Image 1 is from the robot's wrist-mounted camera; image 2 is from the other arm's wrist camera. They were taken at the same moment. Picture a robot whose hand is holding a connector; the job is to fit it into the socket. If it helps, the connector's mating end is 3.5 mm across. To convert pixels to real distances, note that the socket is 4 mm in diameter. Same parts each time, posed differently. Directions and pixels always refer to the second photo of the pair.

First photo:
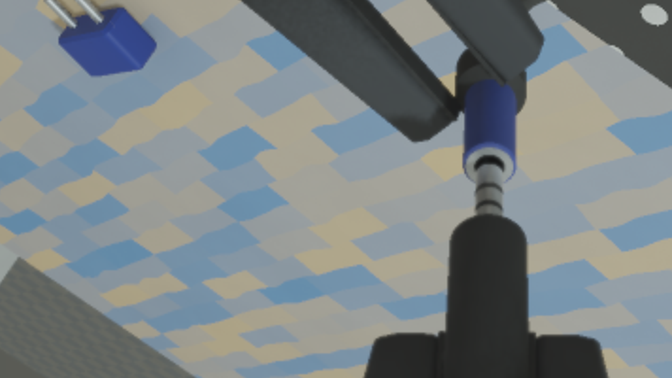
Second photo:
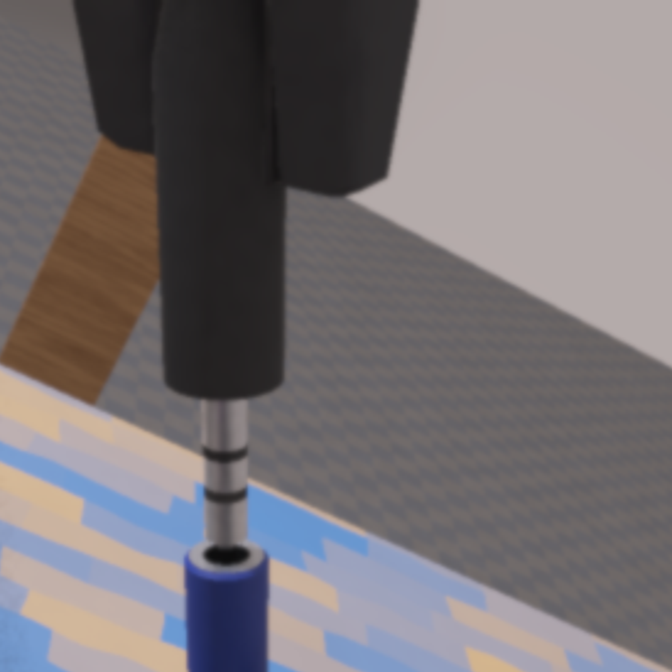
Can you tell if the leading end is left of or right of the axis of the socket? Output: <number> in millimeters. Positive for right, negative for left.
0.0

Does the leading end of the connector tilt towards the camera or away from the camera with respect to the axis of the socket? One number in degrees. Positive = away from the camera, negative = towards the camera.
0

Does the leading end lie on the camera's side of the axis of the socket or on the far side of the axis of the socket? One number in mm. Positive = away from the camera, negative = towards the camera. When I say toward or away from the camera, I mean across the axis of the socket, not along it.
0.0
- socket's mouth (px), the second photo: (226, 554)
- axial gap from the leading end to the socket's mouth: 1.2 mm

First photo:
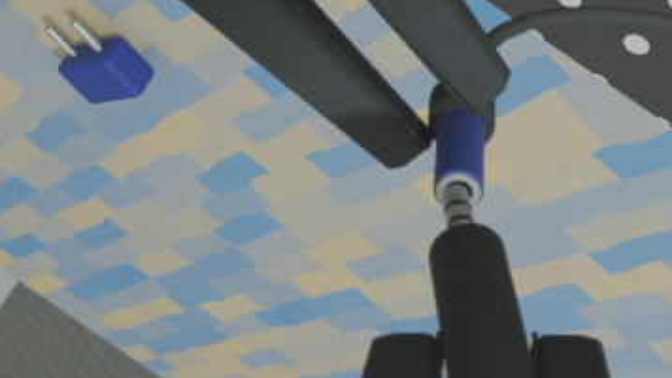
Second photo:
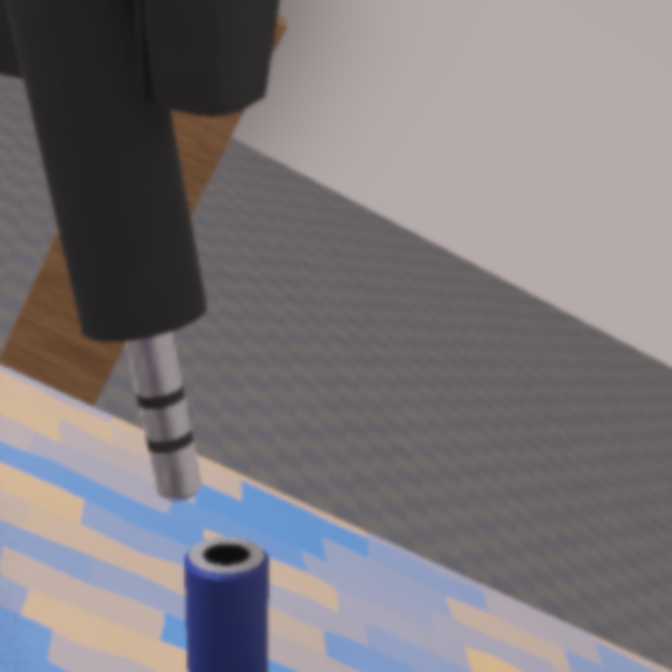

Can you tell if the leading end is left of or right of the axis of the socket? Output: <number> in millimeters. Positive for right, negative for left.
-3.5

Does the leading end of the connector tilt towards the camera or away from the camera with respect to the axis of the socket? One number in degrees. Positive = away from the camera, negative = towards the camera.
-2

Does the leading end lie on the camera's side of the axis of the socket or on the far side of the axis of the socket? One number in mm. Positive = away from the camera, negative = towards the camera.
-4.0
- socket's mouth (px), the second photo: (226, 554)
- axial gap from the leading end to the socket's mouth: 7.5 mm

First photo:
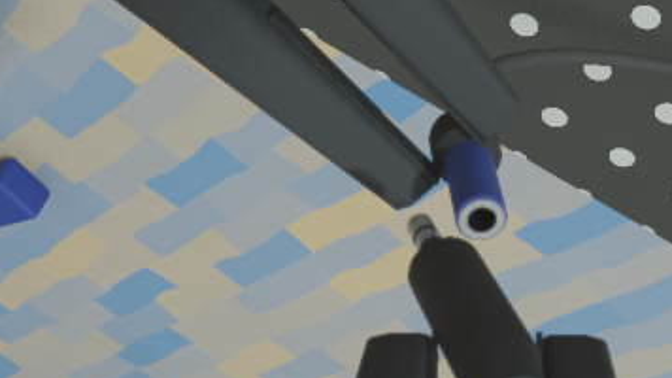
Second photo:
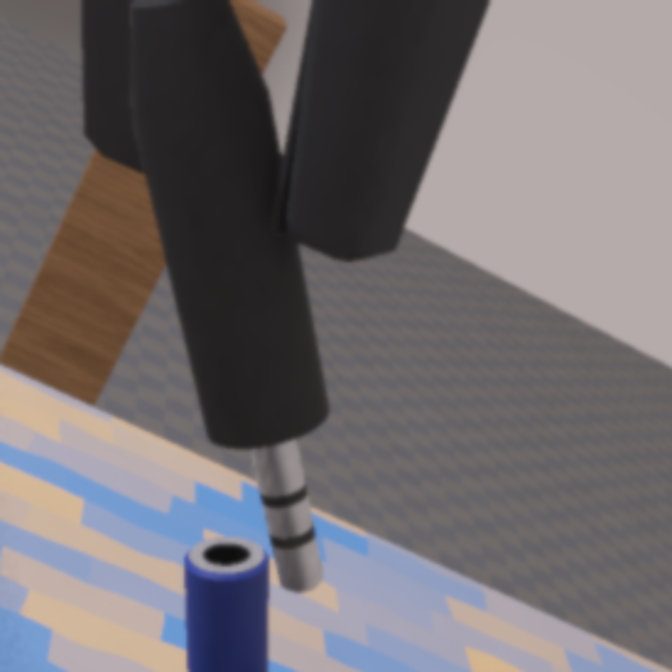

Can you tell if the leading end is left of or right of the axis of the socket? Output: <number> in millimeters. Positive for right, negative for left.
6.1

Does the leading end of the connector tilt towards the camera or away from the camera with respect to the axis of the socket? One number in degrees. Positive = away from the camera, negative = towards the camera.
0

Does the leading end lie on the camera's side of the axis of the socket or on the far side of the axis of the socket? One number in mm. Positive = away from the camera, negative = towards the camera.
-5.6
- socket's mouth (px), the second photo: (226, 554)
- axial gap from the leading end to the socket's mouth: 0.4 mm

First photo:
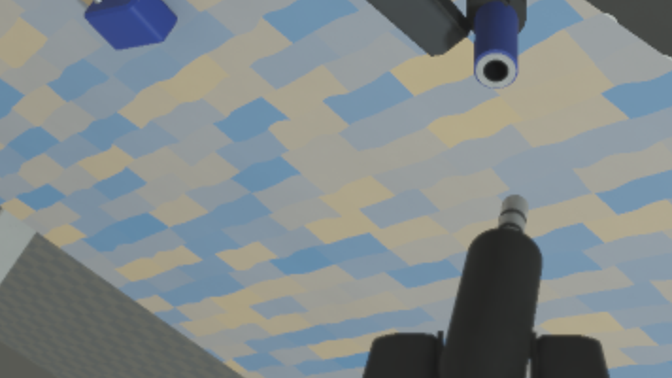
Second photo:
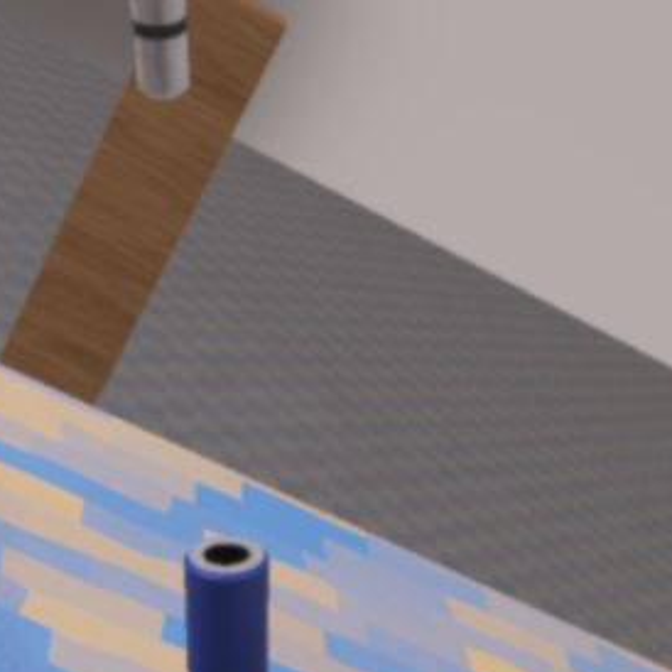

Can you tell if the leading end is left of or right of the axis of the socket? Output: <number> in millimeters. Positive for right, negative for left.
-3.8

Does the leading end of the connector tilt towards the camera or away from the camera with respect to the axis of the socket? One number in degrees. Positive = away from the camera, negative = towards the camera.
11

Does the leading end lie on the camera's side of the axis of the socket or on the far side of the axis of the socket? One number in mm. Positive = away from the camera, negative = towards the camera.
-0.1
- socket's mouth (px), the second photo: (226, 554)
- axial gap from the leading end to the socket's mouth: 36.1 mm
